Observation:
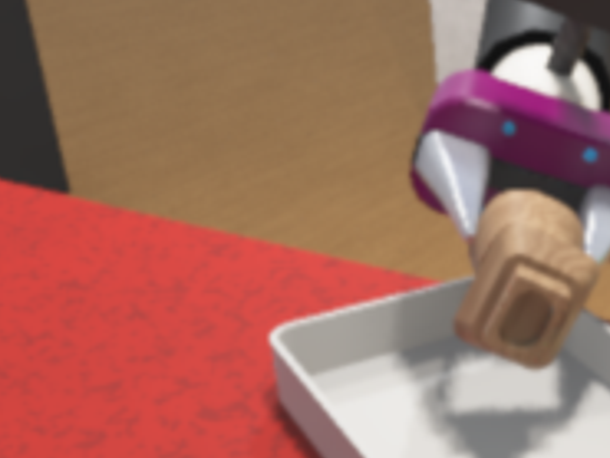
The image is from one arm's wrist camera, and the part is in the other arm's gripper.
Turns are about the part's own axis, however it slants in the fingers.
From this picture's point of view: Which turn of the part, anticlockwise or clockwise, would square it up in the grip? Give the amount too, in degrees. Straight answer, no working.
8° anticlockwise
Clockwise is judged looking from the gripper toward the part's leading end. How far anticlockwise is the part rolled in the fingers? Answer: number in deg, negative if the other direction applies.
8
